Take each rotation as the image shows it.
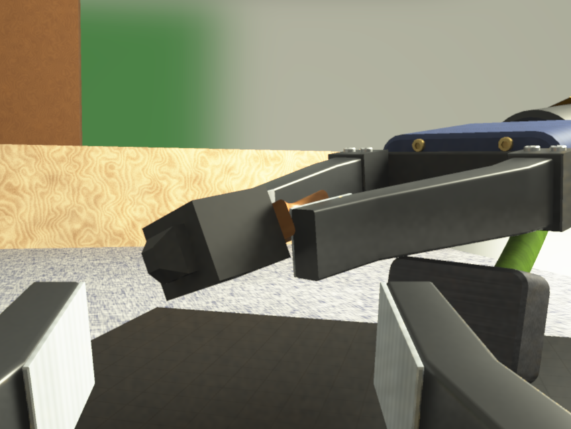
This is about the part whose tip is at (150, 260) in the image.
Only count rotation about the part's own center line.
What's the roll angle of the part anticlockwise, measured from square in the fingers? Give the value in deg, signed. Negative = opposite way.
22

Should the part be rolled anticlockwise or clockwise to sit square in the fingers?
Clockwise
